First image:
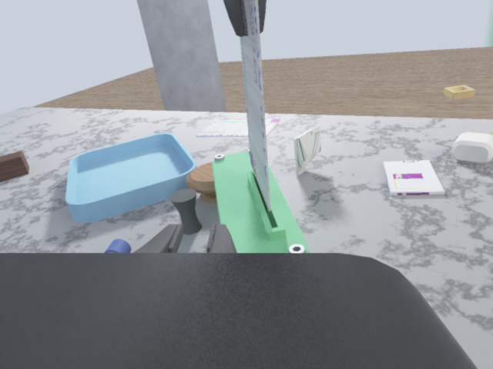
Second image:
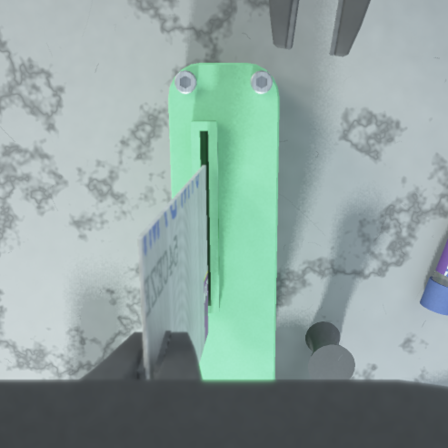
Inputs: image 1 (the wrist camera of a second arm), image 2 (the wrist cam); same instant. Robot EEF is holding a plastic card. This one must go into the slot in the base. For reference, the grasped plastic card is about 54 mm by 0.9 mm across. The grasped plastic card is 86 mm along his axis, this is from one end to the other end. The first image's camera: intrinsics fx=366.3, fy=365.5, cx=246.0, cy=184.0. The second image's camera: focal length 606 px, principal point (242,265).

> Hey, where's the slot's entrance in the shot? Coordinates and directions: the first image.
(263,196)
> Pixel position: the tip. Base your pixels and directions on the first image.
(259,184)
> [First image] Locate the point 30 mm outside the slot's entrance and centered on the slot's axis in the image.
(254,138)
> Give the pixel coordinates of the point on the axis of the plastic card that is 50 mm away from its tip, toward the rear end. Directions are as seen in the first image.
(251,83)
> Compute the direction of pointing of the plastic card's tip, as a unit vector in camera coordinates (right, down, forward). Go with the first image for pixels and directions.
[0.08, 0.89, 0.45]
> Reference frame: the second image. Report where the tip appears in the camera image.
(205,252)
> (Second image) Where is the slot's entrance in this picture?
(205,222)
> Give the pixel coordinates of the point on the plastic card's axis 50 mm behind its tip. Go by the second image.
(180,310)
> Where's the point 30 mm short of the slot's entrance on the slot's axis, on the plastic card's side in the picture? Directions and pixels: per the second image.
(198,247)
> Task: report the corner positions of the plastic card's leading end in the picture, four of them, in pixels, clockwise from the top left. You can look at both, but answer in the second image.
(202,169), (205,169), (208,328), (205,327)
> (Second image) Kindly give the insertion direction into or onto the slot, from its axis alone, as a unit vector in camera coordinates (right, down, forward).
[0.00, -0.30, 0.96]
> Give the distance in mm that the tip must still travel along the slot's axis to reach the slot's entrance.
2 mm
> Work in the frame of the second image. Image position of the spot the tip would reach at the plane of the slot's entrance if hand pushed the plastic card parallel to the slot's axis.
(206,250)
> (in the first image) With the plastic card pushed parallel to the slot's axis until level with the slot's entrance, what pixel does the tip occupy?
(259,187)
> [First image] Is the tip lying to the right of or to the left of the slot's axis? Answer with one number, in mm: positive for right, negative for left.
-1
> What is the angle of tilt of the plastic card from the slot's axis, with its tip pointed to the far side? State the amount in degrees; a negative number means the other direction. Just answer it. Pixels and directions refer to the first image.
0
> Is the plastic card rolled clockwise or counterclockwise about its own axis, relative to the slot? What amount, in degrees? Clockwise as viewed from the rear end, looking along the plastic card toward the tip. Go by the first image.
0 deg
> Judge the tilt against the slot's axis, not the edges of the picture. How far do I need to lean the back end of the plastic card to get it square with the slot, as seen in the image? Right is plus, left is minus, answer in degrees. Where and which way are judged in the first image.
-4°
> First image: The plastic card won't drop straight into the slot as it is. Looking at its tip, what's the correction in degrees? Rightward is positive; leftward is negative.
+4°
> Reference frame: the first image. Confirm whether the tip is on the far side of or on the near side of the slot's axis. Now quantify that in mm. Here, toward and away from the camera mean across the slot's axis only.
far side, 9 mm
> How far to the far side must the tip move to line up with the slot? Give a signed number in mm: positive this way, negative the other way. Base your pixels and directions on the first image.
-9
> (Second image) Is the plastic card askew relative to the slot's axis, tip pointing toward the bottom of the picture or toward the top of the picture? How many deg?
0 deg
